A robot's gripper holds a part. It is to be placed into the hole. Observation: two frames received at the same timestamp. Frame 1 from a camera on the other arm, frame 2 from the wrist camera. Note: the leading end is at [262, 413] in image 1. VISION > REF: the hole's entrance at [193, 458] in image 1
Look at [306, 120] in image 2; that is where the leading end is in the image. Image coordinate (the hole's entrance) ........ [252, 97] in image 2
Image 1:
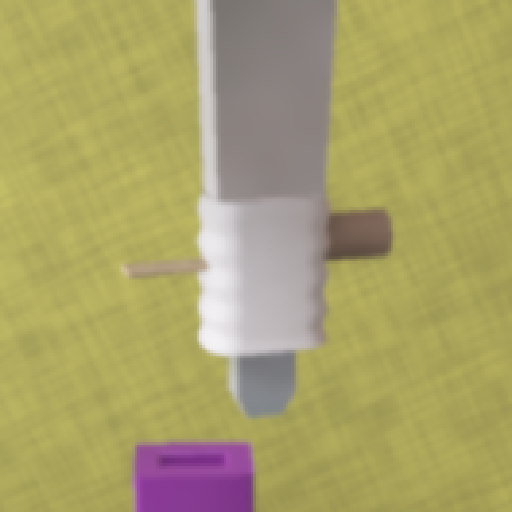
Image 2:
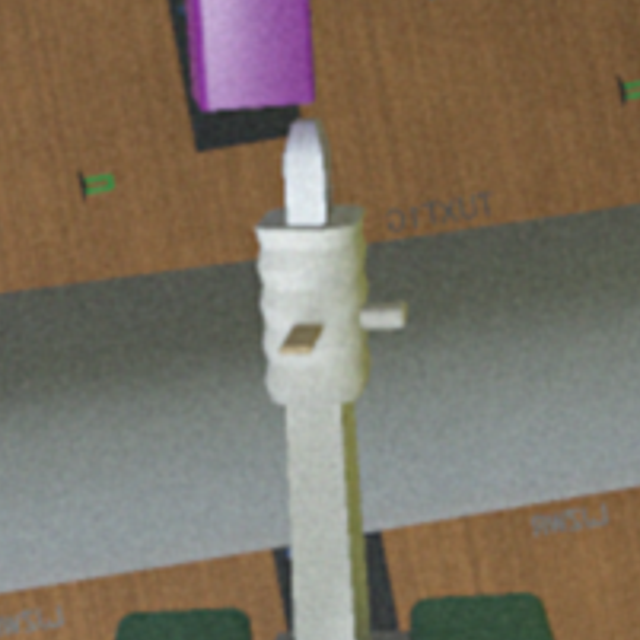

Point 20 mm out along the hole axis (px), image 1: [190, 187]
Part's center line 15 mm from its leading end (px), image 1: [264, 215]
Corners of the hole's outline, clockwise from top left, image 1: [160, 452], [225, 451], [226, 464], [160, 465]
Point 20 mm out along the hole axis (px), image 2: [273, 433]
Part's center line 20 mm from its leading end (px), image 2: [323, 438]
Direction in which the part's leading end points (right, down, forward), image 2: [-0.05, -0.92, -0.38]
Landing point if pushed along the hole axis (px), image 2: [304, 84]
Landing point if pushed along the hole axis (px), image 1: [262, 439]
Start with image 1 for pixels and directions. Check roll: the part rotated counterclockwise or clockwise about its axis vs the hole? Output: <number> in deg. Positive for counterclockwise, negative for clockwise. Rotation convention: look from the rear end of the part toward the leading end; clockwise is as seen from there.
13.5
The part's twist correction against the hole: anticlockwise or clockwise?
The twist correction is clockwise.
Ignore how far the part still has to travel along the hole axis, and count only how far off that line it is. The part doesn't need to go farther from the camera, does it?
No, it doesn't.
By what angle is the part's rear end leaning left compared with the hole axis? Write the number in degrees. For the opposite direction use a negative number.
0.0
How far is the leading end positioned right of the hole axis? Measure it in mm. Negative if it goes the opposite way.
5
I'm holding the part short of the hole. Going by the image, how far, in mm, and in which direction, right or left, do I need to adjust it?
5 mm, left
